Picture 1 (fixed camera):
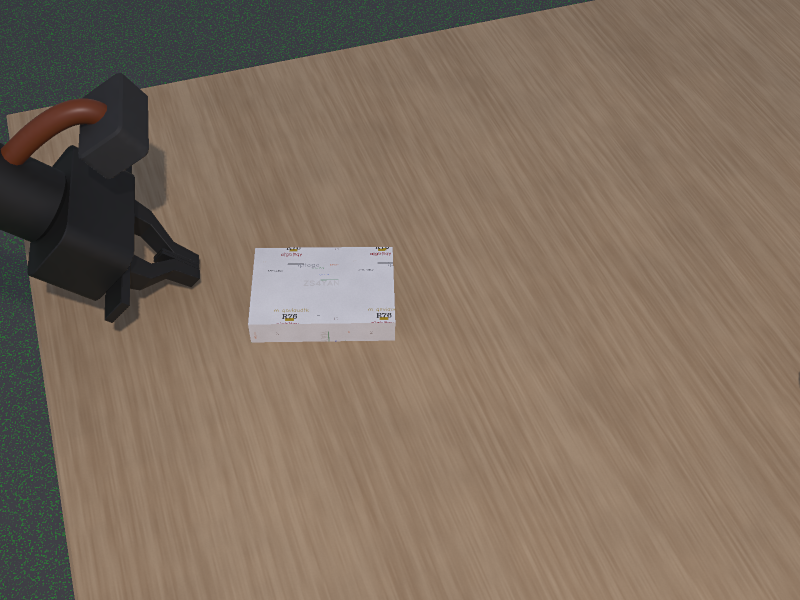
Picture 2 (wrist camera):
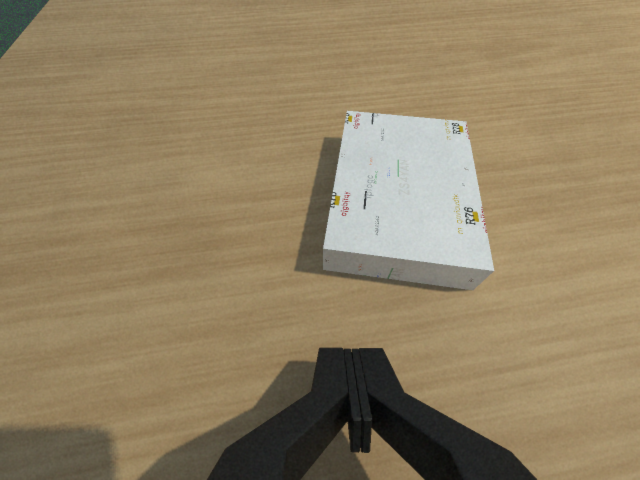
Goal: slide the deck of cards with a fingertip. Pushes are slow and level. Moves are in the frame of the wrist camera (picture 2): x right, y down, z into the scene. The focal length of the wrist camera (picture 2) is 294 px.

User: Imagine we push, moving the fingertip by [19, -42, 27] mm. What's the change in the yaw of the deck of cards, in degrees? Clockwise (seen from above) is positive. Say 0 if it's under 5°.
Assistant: 0
